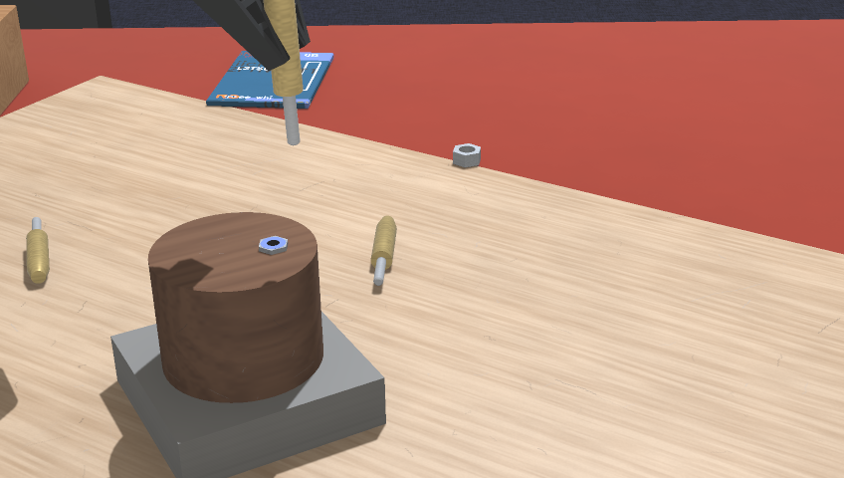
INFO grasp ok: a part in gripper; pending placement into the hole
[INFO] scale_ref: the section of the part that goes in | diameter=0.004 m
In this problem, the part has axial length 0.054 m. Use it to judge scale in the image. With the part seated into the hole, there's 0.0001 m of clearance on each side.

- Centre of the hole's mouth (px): (273, 243)

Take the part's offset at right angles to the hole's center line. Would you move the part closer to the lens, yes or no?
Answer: No

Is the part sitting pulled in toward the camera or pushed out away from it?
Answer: Pulled in toward the camera, 5.3 mm.
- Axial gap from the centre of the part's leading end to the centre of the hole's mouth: 37.1 mm
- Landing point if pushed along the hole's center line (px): (300, 248)

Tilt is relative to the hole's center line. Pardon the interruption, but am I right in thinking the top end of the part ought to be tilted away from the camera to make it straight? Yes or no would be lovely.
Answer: Yes

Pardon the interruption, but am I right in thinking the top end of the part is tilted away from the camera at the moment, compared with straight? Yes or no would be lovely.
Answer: No

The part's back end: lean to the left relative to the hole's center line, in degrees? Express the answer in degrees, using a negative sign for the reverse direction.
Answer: 1.9

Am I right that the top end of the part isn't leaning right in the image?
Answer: Yes
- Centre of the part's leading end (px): (293, 143)
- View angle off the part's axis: 63.6°

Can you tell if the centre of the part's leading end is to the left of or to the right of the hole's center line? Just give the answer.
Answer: Right

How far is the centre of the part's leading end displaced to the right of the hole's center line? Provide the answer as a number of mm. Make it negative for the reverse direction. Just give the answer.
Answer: 8.9
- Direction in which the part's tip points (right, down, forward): [0.04, 0.85, 0.52]
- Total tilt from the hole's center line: 3.8°
